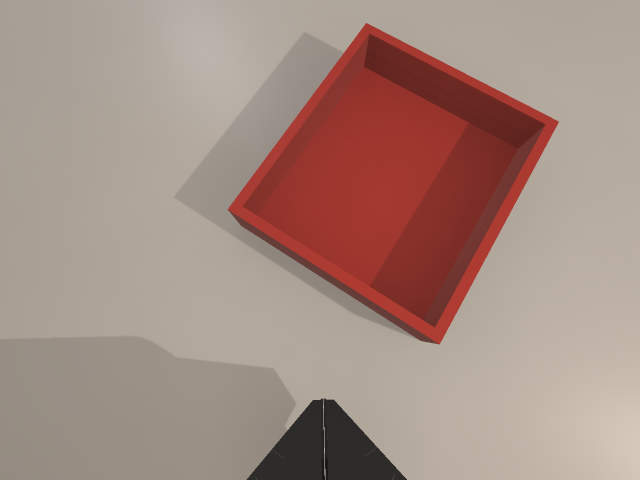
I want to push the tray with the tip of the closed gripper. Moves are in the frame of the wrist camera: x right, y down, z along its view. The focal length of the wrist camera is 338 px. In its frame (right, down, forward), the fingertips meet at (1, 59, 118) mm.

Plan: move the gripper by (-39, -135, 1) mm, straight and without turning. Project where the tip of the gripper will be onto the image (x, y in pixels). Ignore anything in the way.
(211, 24)

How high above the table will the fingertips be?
45 mm

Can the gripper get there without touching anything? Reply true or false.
true
